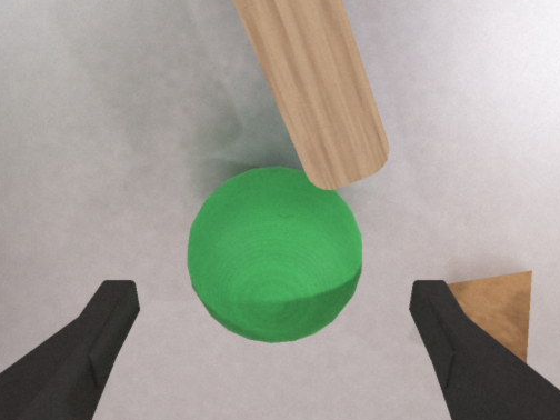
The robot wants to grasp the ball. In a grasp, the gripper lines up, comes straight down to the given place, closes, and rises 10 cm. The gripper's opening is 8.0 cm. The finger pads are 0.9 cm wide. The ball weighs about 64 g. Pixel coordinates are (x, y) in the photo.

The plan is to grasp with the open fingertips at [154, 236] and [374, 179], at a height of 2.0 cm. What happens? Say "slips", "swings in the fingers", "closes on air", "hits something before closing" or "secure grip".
secure grip
